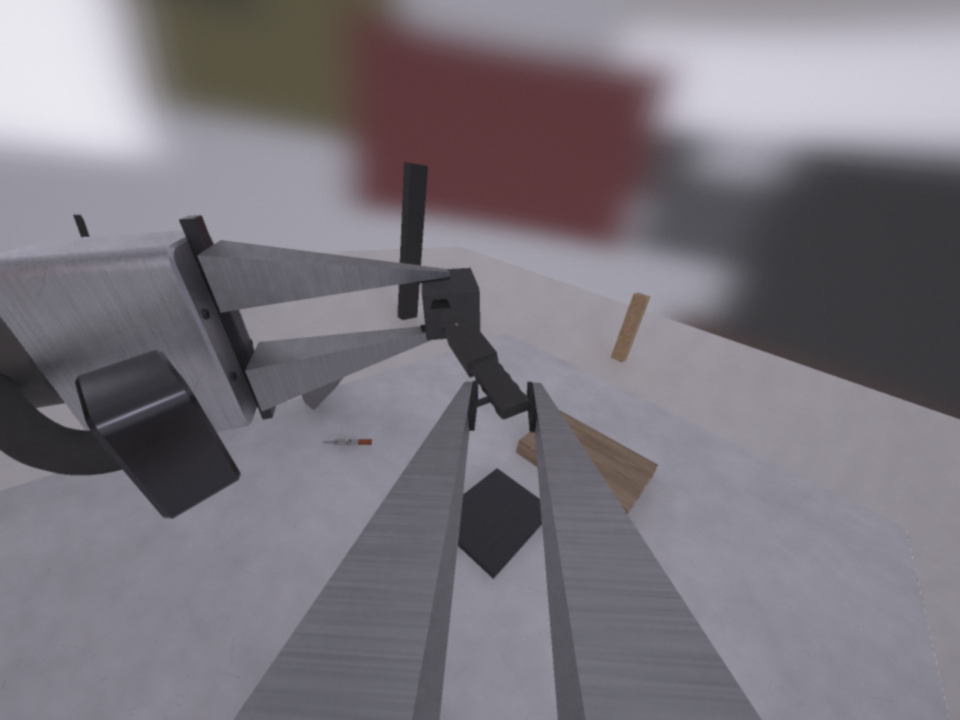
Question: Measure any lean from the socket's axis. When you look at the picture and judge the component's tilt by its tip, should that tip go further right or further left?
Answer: The tip should go further right.

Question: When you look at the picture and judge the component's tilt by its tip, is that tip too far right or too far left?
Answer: The tip is too far left.

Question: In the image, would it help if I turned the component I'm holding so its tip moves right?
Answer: Yes

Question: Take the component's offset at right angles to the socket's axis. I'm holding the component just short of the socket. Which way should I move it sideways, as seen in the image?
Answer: Left.

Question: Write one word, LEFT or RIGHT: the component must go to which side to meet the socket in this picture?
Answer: LEFT

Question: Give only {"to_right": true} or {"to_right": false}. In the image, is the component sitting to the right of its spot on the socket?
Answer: {"to_right": true}

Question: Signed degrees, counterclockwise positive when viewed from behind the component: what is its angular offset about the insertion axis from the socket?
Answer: +10

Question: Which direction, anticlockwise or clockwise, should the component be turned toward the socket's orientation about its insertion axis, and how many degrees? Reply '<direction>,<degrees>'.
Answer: clockwise,10

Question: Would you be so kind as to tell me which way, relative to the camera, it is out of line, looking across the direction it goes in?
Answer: Away from the camera
